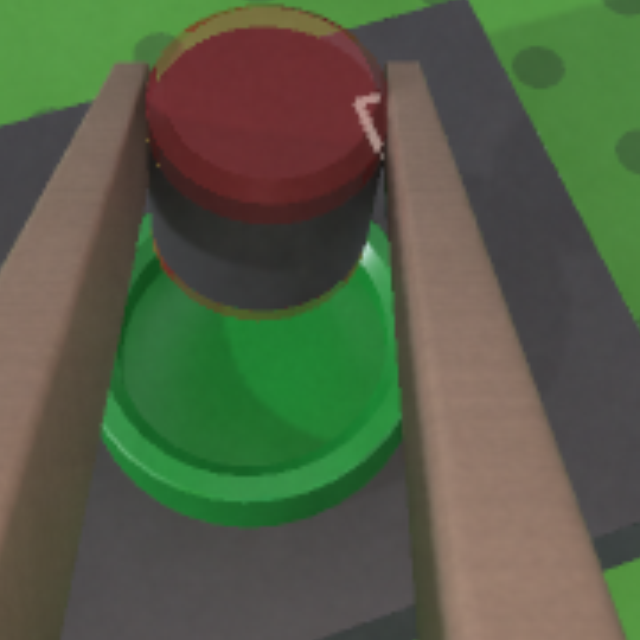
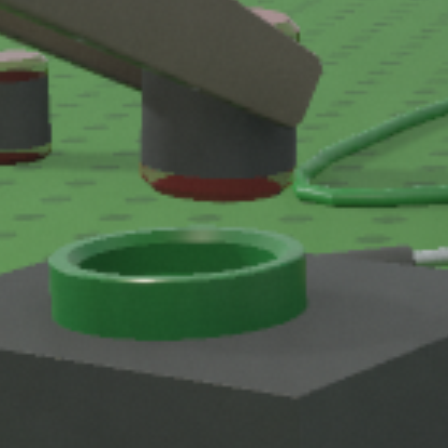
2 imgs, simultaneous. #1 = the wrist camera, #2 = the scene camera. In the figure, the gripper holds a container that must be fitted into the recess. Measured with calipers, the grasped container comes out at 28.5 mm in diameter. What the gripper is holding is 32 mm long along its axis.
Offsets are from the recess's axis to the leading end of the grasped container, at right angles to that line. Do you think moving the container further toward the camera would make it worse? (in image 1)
No
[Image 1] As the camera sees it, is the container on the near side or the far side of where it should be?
the far side
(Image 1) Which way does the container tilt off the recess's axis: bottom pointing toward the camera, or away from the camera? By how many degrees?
toward, 2°
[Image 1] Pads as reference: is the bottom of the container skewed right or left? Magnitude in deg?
left, 4°
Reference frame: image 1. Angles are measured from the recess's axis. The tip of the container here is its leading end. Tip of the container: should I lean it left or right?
Right.
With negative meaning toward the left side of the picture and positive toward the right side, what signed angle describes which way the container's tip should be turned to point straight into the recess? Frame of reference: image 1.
+4°
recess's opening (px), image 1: (251, 327)
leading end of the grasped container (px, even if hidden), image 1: (259, 230)
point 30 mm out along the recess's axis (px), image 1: (241, 218)
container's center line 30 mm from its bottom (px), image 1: (269, 98)
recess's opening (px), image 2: (176, 251)
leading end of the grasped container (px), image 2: (217, 187)
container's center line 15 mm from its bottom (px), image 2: (219, 106)
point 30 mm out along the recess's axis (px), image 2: (168, 89)
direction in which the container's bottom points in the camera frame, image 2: [-0.01, 0.98, 0.17]
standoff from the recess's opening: 11.0 mm
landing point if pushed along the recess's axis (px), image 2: (219, 245)
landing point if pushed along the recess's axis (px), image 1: (262, 268)
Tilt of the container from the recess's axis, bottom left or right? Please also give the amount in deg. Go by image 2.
left, 4°
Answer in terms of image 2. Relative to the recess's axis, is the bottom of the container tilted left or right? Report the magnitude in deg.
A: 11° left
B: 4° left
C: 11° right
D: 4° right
B
